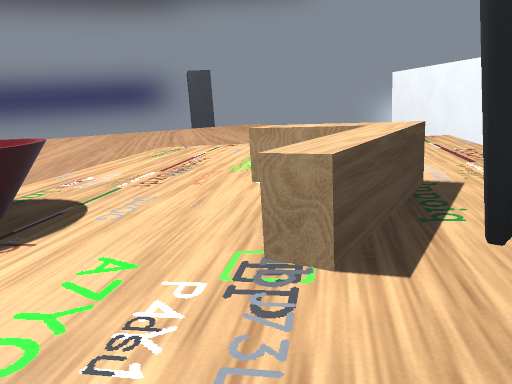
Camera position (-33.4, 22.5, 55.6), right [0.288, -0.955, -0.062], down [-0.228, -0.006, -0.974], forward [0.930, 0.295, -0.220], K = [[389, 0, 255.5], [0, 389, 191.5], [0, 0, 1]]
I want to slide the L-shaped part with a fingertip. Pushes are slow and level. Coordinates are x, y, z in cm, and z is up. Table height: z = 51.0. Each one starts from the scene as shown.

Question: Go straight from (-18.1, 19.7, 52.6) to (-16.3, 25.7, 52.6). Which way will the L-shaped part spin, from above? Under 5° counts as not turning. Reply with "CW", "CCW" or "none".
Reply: CW

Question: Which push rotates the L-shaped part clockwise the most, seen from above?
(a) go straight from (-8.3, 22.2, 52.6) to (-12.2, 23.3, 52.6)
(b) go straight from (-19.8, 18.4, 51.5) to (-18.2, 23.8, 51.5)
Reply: (b)

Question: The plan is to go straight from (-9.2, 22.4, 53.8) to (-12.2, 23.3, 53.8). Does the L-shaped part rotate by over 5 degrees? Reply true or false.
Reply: false

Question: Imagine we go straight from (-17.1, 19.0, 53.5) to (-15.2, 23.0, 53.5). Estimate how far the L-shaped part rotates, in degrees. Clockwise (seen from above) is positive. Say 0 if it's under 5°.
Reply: 0

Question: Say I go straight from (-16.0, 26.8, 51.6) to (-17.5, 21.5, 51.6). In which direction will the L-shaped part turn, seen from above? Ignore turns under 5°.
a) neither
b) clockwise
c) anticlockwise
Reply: c

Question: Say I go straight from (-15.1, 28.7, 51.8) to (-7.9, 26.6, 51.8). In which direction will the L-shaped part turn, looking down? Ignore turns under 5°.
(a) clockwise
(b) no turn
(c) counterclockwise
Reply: a

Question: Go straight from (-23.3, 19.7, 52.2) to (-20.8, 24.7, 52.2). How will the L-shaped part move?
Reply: It slides, and turns clockwise by about 15° (seen from above).

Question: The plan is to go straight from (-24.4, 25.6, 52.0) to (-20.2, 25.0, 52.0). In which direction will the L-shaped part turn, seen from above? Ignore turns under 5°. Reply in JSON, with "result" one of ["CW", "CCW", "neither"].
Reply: {"result": "neither"}
